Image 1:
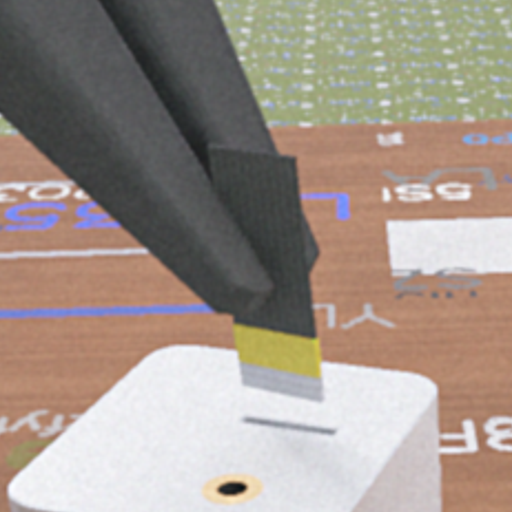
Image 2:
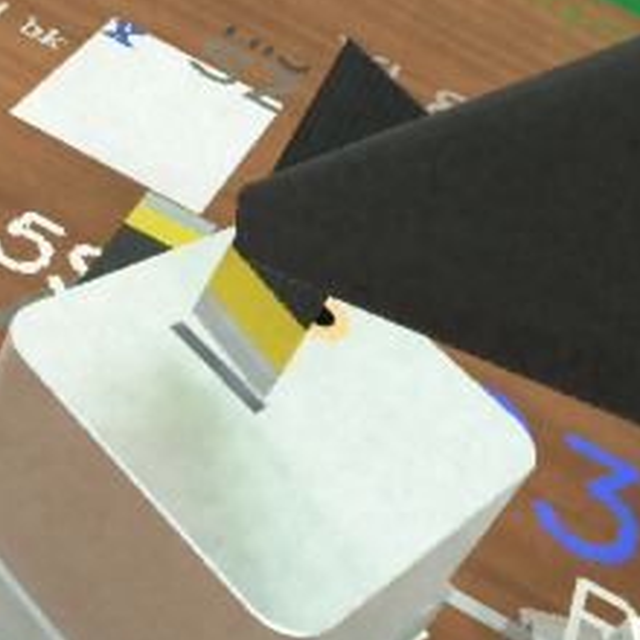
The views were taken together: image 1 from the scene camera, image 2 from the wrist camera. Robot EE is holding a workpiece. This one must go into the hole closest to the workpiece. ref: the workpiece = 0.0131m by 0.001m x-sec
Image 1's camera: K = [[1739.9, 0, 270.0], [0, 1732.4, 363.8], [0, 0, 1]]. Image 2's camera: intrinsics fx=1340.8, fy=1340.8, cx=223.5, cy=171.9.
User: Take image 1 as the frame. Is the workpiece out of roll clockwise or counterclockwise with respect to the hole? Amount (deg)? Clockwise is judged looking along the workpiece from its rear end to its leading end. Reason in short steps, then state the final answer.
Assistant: Across its leading end, its midline runs from (243, 384) to (323, 401)
Matched to the hole, that would run from (240, 387) to (326, 398)
So it's rolled about 8° clockwise
Answer: 8° clockwise
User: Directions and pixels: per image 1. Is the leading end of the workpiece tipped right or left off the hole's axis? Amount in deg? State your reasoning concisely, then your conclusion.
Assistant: Leading end at (283, 393)
30 mm back along its center line: (257, 197)
If it were straight, that would be at (267, 190)
The difference has a component of 10.5 px left
At about 7.67 px/mm, that's 10.5 / 7.67 = 1.4 mm
Its rear end leans asin(1.4 / 30) = 3° that way, so its leading end points right
Answer: 3° right
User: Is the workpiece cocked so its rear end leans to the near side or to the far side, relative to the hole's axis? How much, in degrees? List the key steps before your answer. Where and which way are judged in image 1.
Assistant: Leading end at (283, 393)
30 mm back along its center line: (257, 197)
If it were straight, that would be at (267, 190)
The difference has a component of 6.0 px to the near side
At about 2.66 px/mm, that's 6.0 / 2.66 = 2.3 mm
Its rear end leans asin(2.3 / 30) = 4° that way, so its leading end points to the far side
Answer: 4° to the near side
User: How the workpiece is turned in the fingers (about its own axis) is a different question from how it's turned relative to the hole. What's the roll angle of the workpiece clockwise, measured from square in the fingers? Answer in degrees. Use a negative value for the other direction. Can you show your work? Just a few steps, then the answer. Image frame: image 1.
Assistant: Across its leading end, its midline runs from (243, 384) to (323, 401)
Square in the fingers, that would run from (250, 378) to (316, 407)
So it's rolled about 15° counterclockwise
Answer: -15
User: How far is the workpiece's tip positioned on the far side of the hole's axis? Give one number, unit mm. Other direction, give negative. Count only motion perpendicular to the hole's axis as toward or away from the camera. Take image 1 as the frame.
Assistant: 2.1
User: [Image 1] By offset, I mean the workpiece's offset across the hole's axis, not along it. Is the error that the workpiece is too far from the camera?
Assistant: Yes
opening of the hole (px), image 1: (288, 424)
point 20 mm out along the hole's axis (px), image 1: (278, 292)
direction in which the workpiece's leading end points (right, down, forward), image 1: [0.11, 0.86, 0.50]
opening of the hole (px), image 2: (218, 364)
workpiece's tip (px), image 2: (228, 353)
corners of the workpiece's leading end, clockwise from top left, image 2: (190, 311), (197, 310), (267, 396), (260, 398)
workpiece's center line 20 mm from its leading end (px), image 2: (312, 212)
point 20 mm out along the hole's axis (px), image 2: (287, 231)
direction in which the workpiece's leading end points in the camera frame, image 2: [-0.42, 0.77, 0.49]
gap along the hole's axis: 3.9 mm
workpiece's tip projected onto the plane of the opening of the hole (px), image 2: (215, 377)
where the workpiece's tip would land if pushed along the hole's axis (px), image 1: (285, 417)
